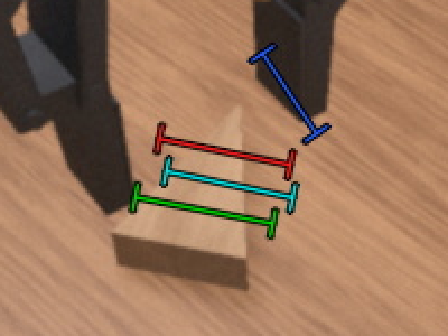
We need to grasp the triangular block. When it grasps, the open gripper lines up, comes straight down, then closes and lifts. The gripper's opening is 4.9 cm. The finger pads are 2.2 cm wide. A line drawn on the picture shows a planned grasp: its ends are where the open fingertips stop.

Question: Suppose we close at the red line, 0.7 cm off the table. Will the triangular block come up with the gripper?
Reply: Yes.
